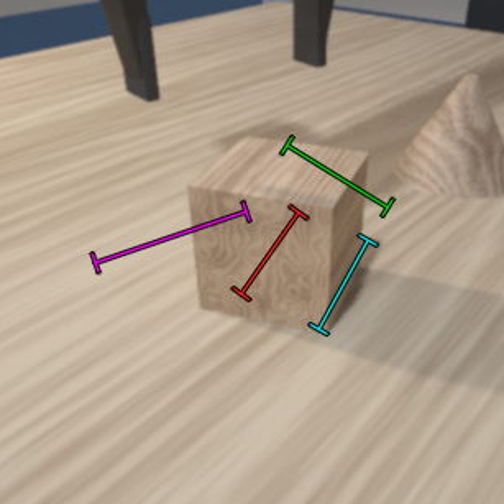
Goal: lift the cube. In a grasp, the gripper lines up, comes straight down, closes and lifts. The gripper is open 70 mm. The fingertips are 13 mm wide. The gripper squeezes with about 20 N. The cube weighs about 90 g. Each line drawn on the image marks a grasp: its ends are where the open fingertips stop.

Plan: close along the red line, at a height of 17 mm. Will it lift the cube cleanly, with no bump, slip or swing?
Yes
